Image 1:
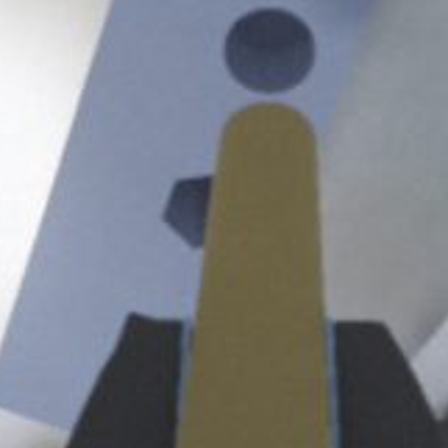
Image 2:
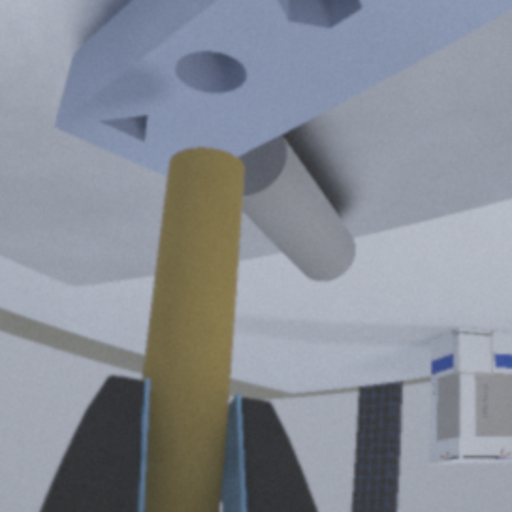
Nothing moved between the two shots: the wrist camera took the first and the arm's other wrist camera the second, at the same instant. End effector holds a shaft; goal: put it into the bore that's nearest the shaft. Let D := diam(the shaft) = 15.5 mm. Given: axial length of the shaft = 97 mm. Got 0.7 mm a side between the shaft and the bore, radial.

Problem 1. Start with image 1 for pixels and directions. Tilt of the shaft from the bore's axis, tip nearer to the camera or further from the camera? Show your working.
Tip at (267, 144)
50 mm back along its center line: (258, 345)
If it were straight, that would be at (264, 327)
The difference has a component of 18.2 px further from the camera
At about 6.82 px/mm, that's 18.2 / 6.82 = 2.7 mm
Its tail end leans asin(2.7 / 50) = 3° that way, so its tip points nearer to the camera
Final answer: Nearer
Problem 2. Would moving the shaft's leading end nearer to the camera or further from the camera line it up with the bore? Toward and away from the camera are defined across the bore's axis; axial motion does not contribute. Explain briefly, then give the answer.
Image 1: tip at (267, 144), bore at (269, 51)
Image 2: tip at (206, 167), bore at (210, 73)
Let g be the gap along the axis, d the offset away from image 1's camera, and s the offset to the right in image 1
s ≈ -0.1 mm
In image 1 it looks 14.8 mm out along the axis: 0.35 g + 0.94 d = 14.8
In image 2 it looks 19.1 mm out along the axis: 0.82 g - 0.55 d - 0.15 s = 19.1
Solving: g = 27.1 mm, d = 5.7 mm
Final answer: Nearer
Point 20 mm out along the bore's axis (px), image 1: (269, 94)
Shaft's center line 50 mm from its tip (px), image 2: (182, 412)
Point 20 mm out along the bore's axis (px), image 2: (201, 148)
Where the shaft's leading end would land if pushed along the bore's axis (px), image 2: (219, 59)
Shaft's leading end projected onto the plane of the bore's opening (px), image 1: (268, 80)
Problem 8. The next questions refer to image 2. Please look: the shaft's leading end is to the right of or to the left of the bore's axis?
Right
